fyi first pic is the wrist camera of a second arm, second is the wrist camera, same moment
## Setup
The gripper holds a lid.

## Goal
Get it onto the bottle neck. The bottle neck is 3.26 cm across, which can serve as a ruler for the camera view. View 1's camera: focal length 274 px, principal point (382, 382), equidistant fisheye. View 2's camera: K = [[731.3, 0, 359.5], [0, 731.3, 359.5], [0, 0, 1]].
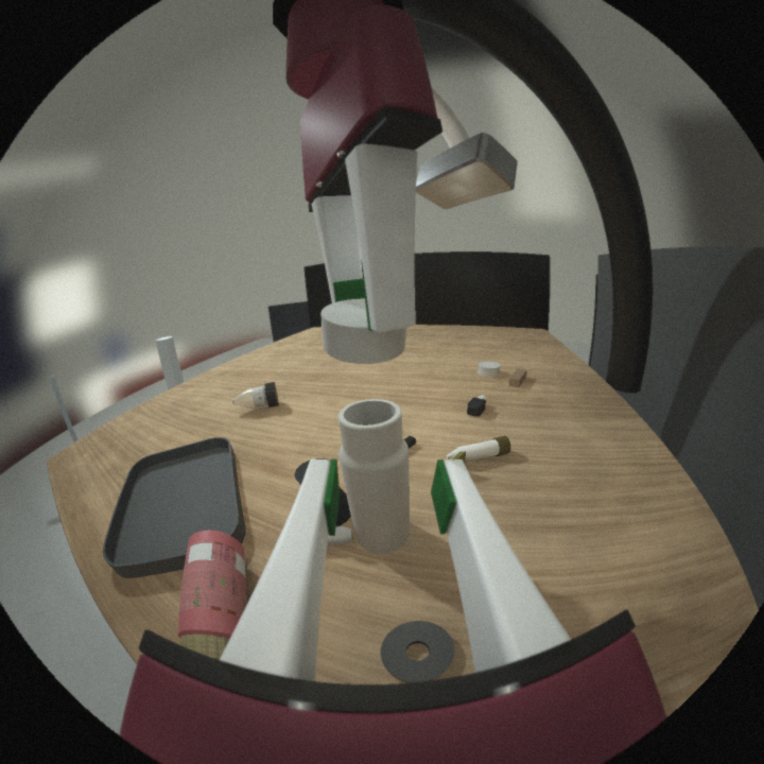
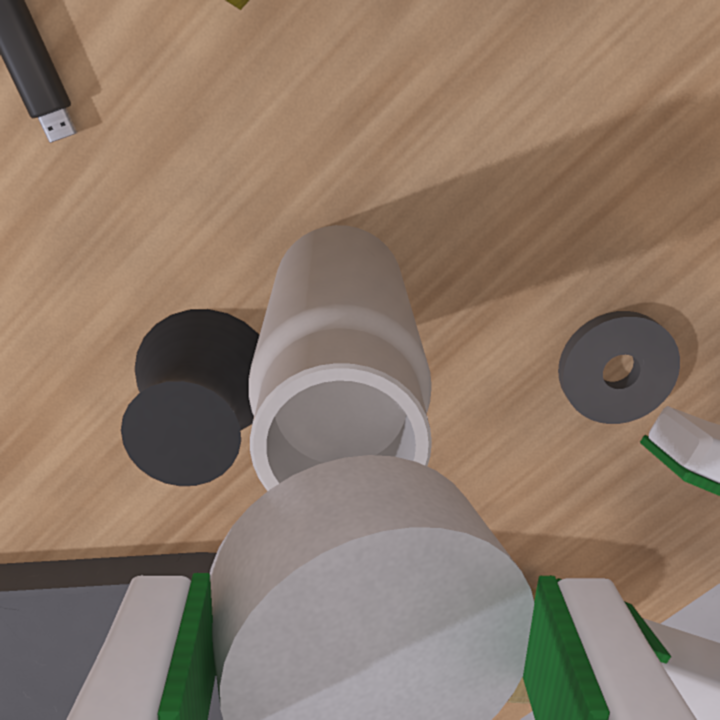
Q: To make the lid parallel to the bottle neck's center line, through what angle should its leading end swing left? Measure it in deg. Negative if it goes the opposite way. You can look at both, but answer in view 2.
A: -14

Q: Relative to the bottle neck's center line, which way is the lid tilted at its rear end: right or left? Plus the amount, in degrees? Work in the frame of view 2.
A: Right, 14°
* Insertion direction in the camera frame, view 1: [0.07, 0.93, 0.36]
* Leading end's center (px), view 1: (364, 343)
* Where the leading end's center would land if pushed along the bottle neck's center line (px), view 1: (370, 412)
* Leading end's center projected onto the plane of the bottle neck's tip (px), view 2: (346, 447)
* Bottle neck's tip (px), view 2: (341, 448)
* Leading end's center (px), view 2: (350, 578)
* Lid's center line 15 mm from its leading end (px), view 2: (384, 661)

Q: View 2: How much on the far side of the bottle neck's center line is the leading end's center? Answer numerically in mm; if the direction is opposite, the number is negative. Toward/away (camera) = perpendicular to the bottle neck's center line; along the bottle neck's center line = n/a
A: -0.2

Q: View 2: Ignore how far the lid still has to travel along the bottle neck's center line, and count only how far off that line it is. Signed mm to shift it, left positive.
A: 1.0 mm
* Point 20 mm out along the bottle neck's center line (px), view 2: (341, 513)
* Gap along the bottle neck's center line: 35.4 mm
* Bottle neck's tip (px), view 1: (369, 412)
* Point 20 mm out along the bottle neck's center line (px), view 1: (365, 374)
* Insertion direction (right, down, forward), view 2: [-0.03, -0.39, 0.92]
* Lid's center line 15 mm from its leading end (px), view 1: (364, 313)
